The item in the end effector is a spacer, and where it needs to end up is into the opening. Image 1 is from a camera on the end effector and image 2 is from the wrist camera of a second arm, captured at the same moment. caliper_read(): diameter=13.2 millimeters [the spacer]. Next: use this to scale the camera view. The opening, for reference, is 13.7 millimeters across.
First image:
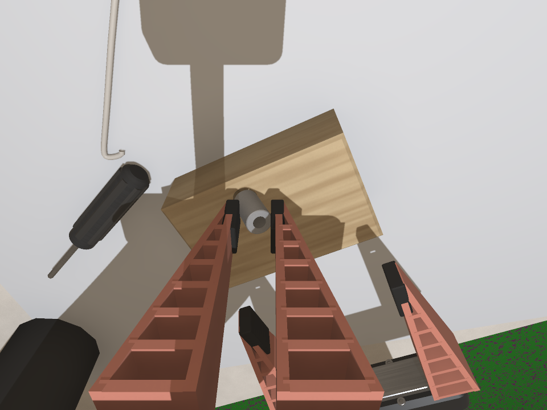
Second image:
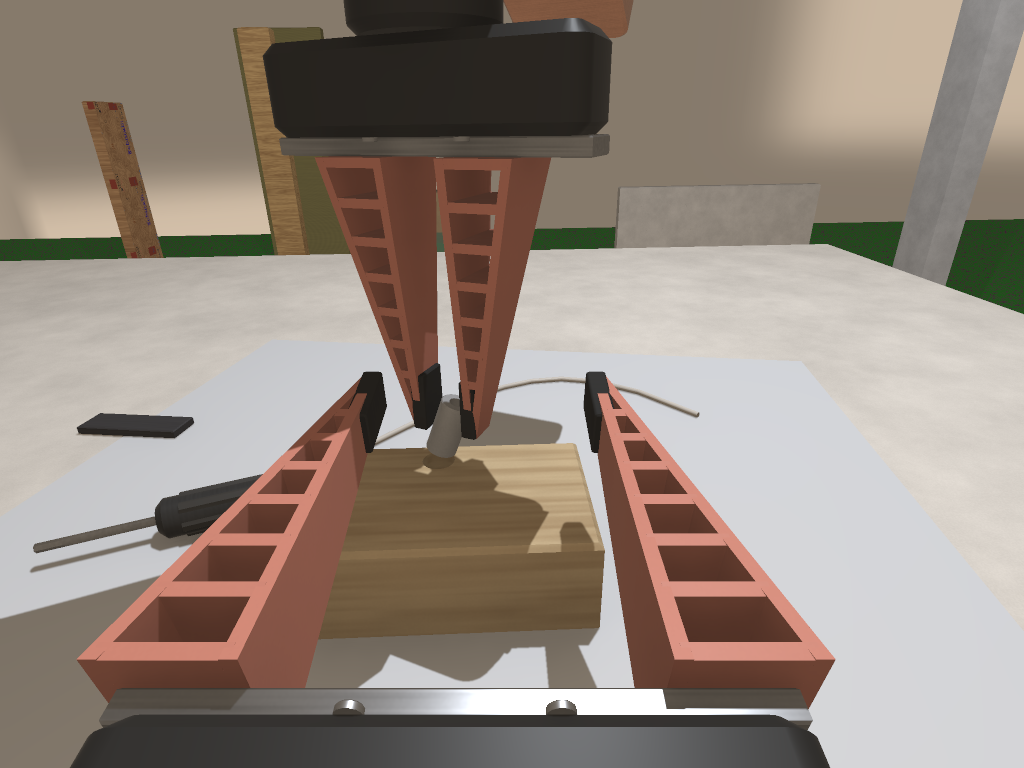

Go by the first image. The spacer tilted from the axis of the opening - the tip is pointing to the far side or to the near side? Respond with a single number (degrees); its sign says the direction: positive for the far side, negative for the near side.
8

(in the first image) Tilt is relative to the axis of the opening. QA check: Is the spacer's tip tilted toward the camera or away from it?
The tip is tilted 8° away from the camera.

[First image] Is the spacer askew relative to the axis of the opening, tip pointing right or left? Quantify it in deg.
Left, 19°

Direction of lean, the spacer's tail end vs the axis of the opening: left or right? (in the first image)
Right

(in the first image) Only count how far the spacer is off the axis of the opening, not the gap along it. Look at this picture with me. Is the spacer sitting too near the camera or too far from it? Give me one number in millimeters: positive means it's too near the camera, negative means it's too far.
+1.9 mm
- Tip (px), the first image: (246, 201)
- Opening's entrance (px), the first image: (245, 198)
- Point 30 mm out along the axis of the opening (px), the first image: (241, 232)
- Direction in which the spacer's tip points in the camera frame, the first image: [-0.33, -0.44, 0.83]
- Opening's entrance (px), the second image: (438, 460)
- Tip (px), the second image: (441, 447)
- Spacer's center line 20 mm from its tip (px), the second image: (454, 409)
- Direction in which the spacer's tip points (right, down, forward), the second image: [-0.33, 0.84, 0.44]
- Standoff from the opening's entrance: 5.3 mm
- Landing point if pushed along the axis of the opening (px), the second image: (442, 458)
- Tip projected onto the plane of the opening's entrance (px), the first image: (246, 196)
